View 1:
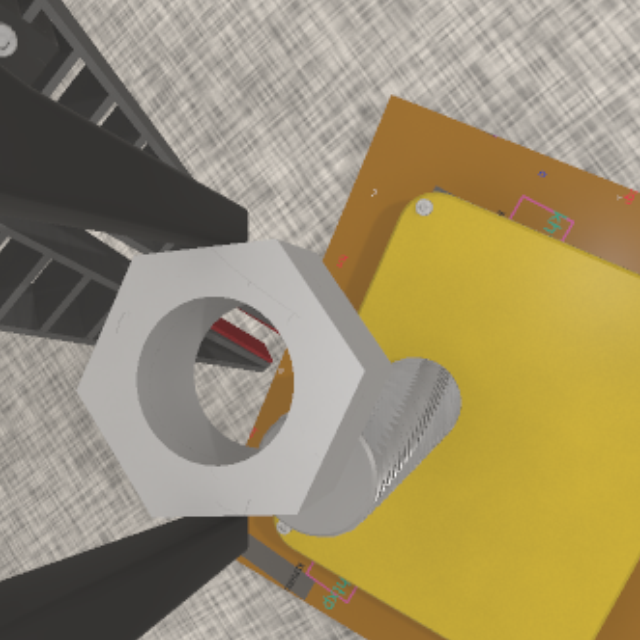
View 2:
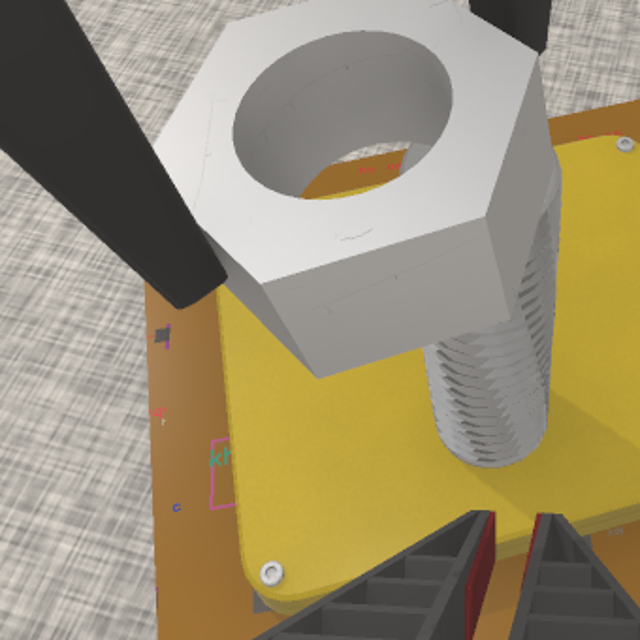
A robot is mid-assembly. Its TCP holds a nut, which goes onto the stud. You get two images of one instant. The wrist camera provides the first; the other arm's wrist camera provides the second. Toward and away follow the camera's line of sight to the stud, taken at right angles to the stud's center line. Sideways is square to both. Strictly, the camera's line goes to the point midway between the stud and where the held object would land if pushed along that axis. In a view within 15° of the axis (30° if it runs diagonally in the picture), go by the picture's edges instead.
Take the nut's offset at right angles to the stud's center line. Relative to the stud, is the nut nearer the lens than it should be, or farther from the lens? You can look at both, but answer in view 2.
Nearer

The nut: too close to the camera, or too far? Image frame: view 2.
Too close

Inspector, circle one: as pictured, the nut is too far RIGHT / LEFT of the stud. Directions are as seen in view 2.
Left

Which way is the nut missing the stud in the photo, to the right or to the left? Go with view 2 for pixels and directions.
It's missing it to the left.

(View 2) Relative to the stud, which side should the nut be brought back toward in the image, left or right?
Right

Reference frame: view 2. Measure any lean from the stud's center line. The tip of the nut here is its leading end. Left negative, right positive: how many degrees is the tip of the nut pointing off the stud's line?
7°

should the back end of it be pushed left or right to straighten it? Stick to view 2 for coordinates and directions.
right
